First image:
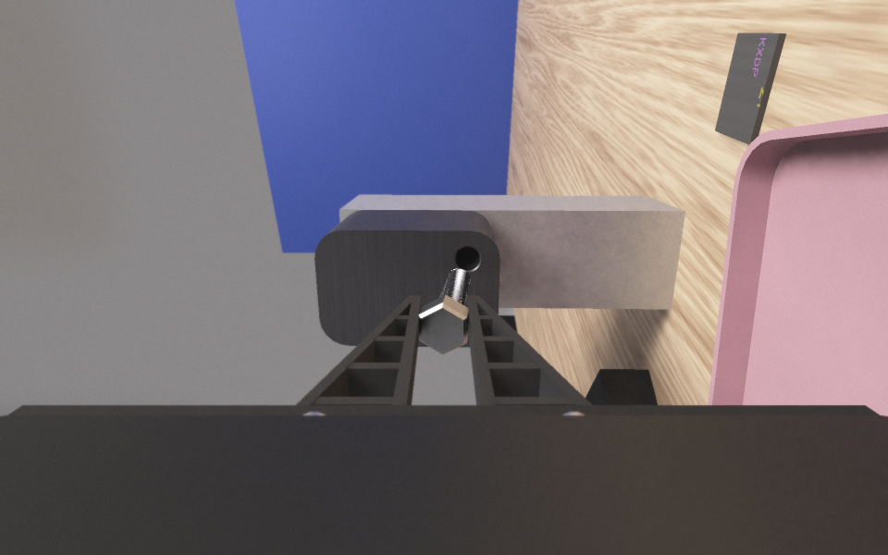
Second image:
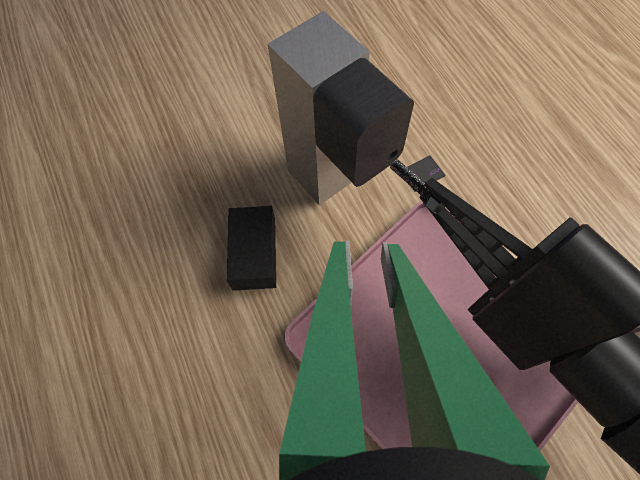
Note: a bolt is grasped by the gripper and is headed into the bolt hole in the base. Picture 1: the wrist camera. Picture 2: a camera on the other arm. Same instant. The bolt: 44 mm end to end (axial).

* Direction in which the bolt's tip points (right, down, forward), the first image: [0.13, -0.30, 0.95]

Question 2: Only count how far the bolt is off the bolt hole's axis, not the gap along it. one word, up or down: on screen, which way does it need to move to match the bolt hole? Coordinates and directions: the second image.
up

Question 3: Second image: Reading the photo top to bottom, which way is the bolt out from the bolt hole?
Toward the bottom
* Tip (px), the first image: (459, 279)
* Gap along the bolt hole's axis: 7 mm
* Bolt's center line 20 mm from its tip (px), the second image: (415, 182)
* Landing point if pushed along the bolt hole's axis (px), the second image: (387, 157)
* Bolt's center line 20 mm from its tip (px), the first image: (452, 299)
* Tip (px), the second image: (394, 163)
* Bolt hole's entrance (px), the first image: (467, 259)
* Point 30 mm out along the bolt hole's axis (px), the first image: (469, 286)

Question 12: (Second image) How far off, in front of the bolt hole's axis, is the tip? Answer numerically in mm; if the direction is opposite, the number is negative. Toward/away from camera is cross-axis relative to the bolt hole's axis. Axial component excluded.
5

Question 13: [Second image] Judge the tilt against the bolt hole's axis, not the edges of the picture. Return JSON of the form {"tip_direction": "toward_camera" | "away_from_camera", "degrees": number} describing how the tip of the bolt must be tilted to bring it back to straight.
{"tip_direction": "toward_camera", "degrees": 5.2}

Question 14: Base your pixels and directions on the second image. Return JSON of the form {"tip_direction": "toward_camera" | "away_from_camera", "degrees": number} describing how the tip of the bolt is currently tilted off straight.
{"tip_direction": "away_from_camera", "degrees": 5.2}
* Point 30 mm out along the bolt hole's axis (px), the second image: (423, 185)
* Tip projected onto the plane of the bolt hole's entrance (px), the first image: (459, 273)

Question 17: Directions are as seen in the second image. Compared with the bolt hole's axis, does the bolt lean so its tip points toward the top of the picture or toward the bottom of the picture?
Down

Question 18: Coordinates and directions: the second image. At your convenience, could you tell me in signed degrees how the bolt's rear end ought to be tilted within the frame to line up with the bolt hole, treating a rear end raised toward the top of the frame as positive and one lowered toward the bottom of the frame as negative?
-2.7°
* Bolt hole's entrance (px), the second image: (392, 155)

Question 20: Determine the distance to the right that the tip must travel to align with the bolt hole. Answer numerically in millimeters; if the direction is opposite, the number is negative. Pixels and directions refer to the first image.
3

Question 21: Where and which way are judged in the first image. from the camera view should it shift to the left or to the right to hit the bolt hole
to the right
